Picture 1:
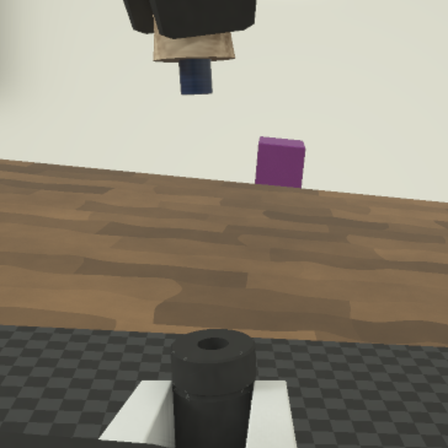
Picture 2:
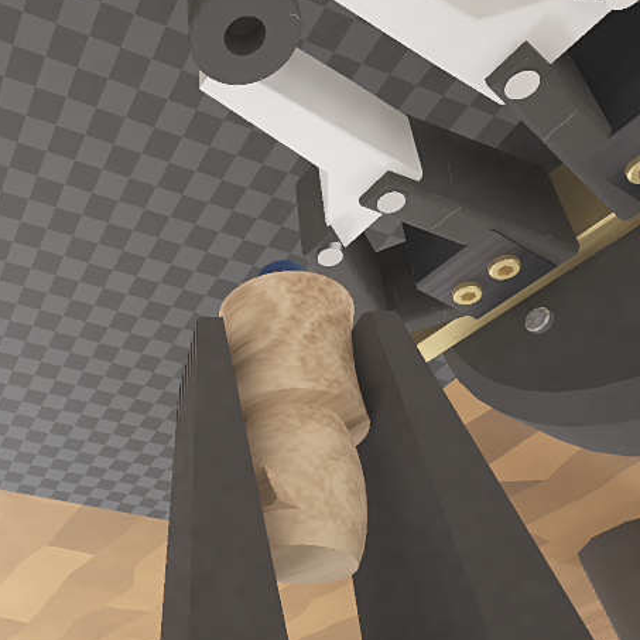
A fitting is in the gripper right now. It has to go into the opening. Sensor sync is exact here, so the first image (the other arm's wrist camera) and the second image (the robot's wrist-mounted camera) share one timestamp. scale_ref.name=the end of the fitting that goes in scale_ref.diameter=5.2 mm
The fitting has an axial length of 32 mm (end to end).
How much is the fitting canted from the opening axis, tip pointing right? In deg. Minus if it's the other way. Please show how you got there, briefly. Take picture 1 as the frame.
Tip at [196, 94]
10 mm back along its center line: [192, 30]
If it were straight, that would be at [194, 30]
The difference has a component of 1.9 px left
At about 6.3 px/mm, that's 1.9 / 6.3 = 0.3 mm
Its back end leans asin(0.3 / 10) = 2° that way, so its tip points right
Final answer: 2
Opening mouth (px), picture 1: [213, 343]
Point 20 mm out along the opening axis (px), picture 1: [209, 238]
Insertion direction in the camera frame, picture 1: [0.00, 0.97, 0.26]
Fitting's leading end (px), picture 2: [282, 276]
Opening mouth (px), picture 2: [244, 36]
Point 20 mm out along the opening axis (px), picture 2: [256, 122]
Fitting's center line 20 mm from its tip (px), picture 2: [292, 438]
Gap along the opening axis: 44.7 mm
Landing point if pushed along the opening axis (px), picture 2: [250, 47]
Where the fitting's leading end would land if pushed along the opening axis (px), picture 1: [206, 347]
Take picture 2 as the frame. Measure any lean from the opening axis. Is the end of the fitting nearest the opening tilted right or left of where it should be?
right
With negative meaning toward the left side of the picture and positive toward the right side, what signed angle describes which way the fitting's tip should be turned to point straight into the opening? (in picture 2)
-3°
